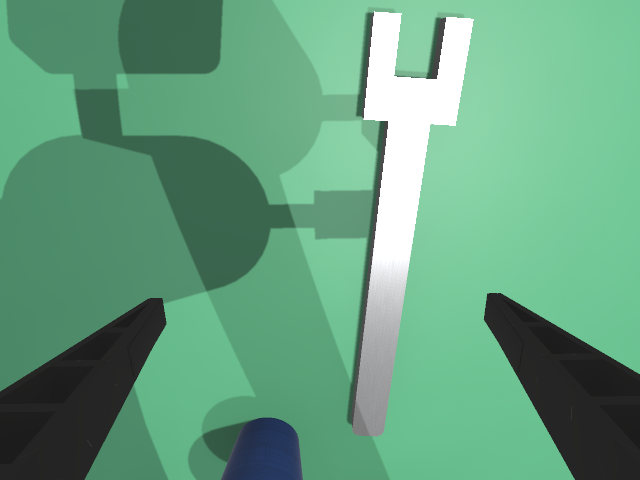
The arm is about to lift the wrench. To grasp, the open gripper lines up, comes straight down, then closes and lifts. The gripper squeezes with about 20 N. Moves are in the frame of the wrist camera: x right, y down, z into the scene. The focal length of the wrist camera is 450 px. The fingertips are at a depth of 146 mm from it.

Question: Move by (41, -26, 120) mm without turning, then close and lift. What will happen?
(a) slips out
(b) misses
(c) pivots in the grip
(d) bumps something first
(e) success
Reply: e

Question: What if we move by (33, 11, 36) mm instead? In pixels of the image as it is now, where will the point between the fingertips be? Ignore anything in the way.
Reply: (405, 323)

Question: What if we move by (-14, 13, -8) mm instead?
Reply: (279, 353)
